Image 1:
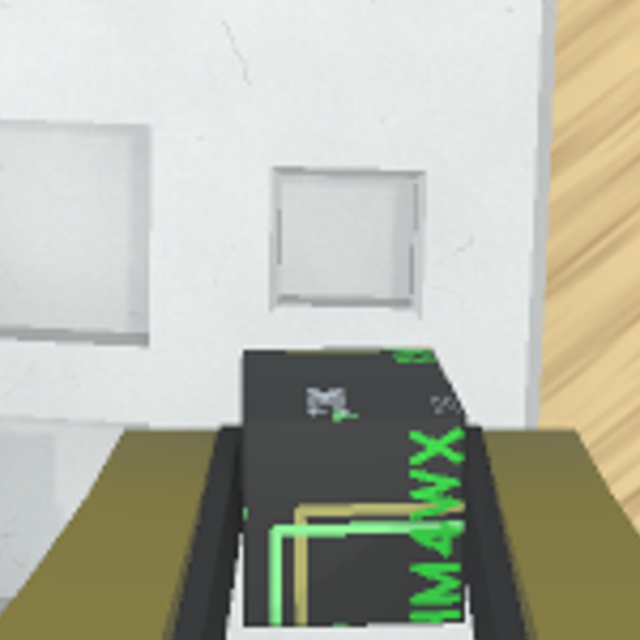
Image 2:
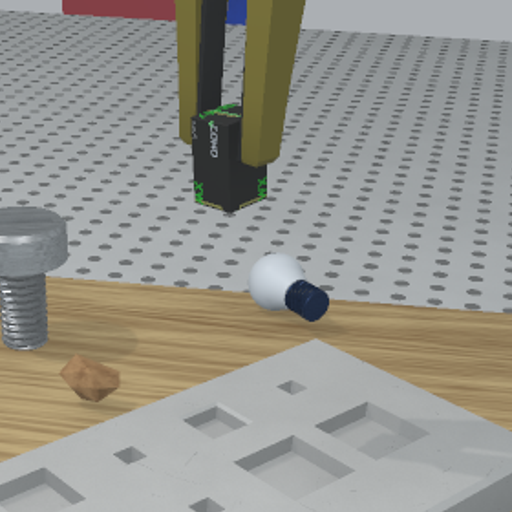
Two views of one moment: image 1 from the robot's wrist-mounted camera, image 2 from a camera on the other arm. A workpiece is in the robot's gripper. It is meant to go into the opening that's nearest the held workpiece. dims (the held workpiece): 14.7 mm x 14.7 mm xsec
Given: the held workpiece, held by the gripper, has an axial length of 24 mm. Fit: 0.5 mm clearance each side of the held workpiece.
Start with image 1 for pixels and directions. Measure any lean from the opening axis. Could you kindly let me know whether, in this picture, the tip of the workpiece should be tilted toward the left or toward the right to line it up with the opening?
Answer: The tip should be tilted toward the right.

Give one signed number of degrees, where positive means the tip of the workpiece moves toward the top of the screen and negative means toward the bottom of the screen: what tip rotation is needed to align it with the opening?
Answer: 4.8

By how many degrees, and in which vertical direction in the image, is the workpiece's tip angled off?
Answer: 4.8° down
